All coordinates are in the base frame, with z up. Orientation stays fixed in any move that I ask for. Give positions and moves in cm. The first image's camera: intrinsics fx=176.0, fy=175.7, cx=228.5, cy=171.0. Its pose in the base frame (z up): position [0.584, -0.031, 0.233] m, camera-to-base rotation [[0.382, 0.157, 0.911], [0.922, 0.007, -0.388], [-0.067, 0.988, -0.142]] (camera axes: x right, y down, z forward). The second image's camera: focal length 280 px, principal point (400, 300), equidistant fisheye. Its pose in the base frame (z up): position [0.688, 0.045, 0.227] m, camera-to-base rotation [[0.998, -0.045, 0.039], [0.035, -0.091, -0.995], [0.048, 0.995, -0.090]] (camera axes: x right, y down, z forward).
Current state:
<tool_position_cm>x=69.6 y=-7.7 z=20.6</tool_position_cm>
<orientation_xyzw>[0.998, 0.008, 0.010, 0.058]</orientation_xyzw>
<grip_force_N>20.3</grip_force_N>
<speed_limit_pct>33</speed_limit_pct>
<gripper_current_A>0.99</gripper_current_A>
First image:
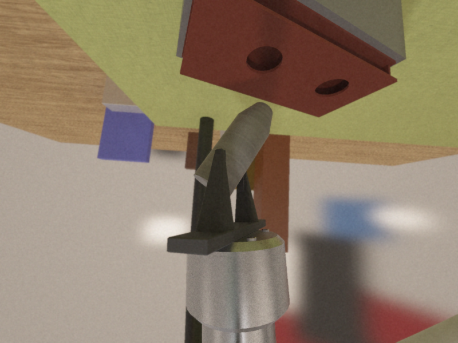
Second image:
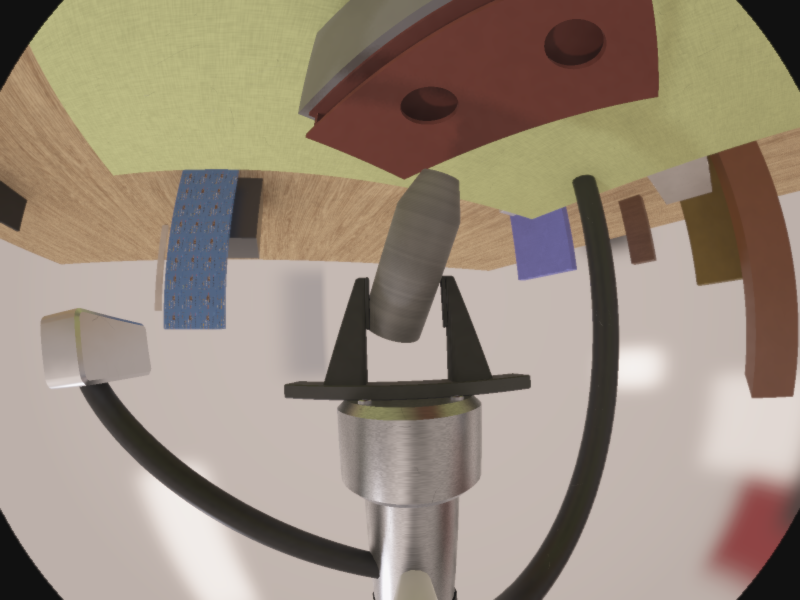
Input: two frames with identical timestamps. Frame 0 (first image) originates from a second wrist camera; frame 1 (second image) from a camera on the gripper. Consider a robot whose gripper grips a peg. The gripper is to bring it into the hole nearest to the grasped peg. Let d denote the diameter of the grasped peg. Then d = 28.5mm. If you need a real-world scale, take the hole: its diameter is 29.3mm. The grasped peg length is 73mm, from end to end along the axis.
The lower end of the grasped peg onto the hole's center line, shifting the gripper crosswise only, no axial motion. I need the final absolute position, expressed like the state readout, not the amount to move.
x=69.5 y=-7.8 z=20.6
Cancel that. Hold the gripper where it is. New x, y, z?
x=69.6 y=-7.7 z=20.6
